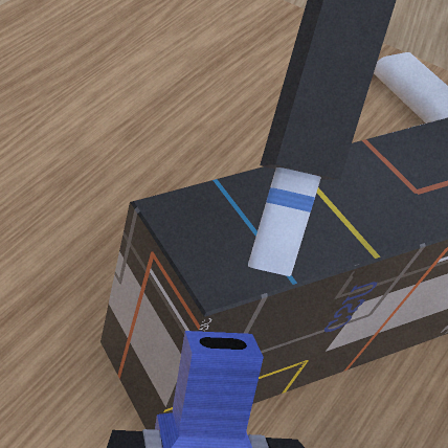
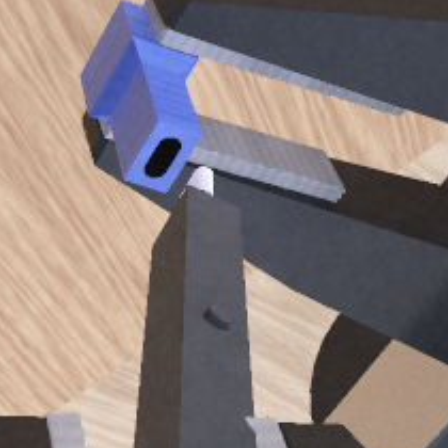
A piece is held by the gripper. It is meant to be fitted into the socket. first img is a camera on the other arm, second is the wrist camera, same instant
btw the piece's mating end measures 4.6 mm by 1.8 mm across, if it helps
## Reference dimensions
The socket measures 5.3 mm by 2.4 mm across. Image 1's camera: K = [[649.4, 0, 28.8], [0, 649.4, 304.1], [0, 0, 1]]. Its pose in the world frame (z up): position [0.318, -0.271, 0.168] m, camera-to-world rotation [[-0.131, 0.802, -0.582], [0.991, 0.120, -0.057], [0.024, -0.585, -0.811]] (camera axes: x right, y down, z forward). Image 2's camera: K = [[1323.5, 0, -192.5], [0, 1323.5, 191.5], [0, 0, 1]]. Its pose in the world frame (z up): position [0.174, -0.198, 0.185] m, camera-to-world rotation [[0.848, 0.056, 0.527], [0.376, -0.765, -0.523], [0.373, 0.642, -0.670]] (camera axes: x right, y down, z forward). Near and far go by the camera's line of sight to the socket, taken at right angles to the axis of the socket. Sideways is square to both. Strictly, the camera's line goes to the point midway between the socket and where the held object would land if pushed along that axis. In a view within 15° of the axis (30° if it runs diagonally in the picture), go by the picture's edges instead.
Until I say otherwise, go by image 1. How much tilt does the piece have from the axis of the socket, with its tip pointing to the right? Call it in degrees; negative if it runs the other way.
-4

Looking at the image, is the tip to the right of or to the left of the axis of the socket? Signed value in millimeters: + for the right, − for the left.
3.2

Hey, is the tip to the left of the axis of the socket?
No

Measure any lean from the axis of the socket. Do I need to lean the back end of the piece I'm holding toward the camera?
Yes.

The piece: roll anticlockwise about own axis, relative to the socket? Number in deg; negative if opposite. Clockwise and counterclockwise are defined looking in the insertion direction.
-1
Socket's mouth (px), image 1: x=223, y=343
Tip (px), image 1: x=269, y=271
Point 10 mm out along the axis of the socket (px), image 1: x=238, y=263
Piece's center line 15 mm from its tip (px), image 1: x=311, y=128
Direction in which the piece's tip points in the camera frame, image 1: [-0.22, 0.96, 0.19]
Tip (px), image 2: x=195, y=187
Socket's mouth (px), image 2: x=162, y=157
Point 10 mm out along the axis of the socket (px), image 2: x=179, y=217
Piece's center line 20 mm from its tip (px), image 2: x=194, y=269
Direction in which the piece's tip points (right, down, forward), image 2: [0.27, -0.34, 0.90]
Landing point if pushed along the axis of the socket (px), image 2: x=179, y=133
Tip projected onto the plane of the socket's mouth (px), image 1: x=252, y=345
